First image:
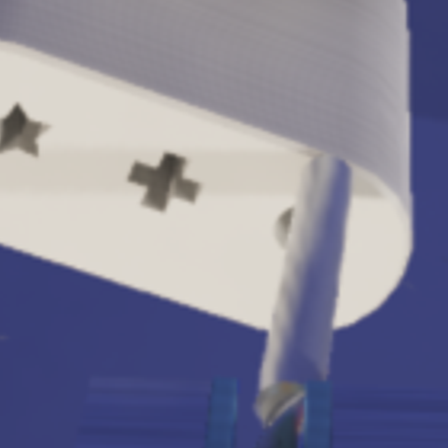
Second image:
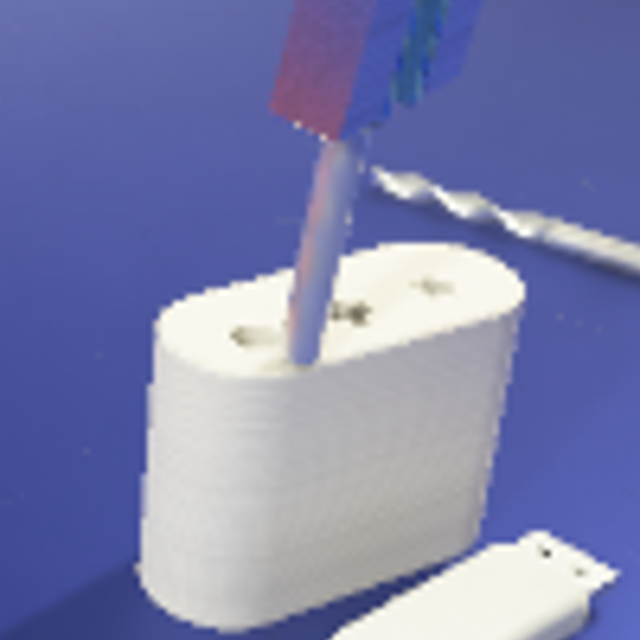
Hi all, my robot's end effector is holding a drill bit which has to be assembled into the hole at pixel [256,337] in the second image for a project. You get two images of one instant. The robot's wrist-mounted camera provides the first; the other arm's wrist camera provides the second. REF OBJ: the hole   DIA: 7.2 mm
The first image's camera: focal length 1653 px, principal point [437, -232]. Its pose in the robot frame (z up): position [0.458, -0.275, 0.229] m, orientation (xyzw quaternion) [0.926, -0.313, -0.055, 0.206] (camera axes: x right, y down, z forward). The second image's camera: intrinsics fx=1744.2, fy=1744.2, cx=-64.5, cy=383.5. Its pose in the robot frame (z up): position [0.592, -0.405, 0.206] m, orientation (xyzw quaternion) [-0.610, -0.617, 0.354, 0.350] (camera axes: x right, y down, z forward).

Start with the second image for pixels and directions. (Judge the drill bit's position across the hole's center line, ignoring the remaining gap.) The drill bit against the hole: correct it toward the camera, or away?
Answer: away
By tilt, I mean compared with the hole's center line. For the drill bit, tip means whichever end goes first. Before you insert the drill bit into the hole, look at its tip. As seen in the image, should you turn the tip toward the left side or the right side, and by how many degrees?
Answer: The right side, 5.2 degrees
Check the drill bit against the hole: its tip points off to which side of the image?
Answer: Left
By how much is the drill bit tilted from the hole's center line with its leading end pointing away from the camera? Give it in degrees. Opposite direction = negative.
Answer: -1.7
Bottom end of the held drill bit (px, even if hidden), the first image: [328, 176]
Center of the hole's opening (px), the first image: [307, 231]
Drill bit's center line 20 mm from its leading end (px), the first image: [306, 301]
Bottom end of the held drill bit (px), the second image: [297, 357]
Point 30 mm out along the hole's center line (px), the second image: [277, 135]
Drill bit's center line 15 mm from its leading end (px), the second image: [319, 258]
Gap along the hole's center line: 0.04 cm
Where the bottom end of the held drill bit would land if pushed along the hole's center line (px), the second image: [296, 360]
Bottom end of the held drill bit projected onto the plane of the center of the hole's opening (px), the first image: [328, 173]
